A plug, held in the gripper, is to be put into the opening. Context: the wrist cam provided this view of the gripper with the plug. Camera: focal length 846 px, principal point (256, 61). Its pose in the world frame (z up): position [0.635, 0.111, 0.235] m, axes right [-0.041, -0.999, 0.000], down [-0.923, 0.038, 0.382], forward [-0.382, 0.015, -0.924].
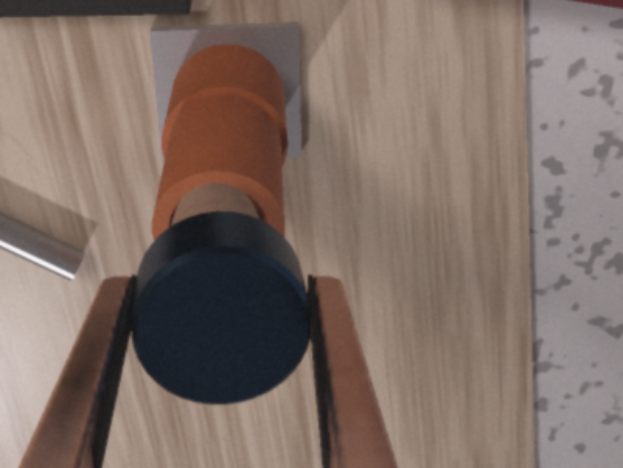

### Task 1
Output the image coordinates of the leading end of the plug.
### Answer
(215, 221)

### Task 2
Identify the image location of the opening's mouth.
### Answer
(218, 229)

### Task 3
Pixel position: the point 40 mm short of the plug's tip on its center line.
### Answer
(222, 330)

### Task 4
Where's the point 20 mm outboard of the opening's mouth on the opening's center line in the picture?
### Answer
(214, 285)

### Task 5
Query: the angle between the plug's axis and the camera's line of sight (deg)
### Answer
27°

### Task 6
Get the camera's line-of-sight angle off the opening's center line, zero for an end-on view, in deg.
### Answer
34°

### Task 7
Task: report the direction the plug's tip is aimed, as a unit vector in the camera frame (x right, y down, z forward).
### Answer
[-0.08, -0.27, 0.96]

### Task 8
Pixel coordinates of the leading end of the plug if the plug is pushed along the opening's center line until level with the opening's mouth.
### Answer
(217, 198)

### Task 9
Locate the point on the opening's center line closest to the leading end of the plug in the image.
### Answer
(216, 252)

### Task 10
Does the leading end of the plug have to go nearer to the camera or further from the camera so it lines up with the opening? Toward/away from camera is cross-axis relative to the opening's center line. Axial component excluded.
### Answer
Further

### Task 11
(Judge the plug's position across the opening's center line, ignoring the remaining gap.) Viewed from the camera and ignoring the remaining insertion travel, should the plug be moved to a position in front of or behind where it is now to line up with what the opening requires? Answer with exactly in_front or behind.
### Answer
behind

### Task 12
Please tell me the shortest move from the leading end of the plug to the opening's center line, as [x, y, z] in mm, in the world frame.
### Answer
[-8.0, 0.2, 0.0]

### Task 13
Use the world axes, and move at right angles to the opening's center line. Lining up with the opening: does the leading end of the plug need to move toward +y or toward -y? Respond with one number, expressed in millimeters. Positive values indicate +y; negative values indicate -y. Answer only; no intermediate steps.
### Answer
0.2

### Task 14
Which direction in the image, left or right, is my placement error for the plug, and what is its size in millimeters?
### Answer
Left, 0.8 mm

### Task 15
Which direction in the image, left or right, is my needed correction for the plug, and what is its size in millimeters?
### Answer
Right, 0.8 mm

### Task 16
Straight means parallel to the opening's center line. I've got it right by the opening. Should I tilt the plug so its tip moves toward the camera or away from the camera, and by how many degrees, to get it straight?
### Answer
Tip toward the camera, 7°

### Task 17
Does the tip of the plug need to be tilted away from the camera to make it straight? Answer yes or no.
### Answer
no

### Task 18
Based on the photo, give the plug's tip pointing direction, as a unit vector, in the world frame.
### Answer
[-0.11, 0.08, -0.99]
